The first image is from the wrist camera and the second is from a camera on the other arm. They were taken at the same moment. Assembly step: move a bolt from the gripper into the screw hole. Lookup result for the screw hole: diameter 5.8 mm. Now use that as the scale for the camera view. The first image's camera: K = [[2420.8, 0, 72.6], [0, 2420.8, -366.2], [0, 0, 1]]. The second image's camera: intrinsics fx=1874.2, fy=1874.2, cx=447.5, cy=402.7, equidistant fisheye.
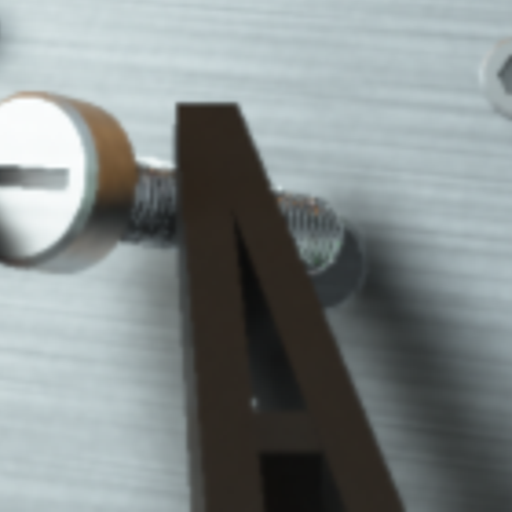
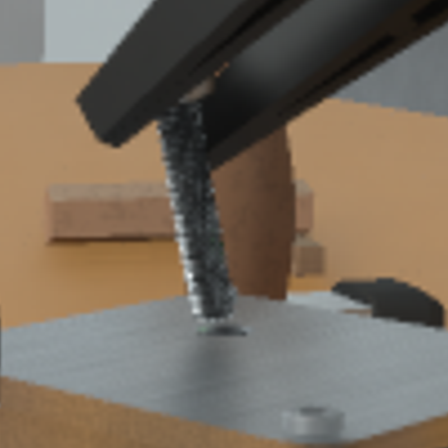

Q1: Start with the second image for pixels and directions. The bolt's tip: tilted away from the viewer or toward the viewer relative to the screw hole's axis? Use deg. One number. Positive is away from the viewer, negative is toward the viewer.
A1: 15

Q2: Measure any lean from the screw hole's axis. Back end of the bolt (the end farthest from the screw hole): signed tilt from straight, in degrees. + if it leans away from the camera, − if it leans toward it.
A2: -15°

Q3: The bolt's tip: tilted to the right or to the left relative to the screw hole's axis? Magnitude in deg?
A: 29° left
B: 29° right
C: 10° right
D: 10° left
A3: C

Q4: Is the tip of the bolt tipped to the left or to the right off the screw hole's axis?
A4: Right

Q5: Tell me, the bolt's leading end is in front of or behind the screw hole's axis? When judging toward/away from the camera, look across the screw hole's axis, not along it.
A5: Behind

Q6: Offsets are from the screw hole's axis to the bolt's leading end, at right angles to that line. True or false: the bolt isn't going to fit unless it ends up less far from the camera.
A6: True
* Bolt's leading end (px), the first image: x=310, y=235
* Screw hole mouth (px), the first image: x=317, y=262
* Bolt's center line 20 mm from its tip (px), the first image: x=134, y=200
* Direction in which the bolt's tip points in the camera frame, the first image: [0.58, 0.29, 0.76]
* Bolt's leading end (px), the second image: x=214, y=313
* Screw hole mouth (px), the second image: x=225, y=330
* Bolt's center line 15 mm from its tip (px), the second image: x=191, y=190
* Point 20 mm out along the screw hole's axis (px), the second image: x=227, y=150
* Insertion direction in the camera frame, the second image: [-0.03, 0.97, 0.23]
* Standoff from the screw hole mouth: 0.0017 m
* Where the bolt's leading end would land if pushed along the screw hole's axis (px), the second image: x=214, y=328
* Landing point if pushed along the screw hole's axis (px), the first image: x=316, y=238

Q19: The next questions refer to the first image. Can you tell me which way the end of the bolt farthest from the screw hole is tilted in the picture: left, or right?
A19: Left

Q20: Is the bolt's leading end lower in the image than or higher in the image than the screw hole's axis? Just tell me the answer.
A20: Higher

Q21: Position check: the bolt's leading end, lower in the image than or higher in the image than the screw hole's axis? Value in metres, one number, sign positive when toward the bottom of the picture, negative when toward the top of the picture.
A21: -0.0015
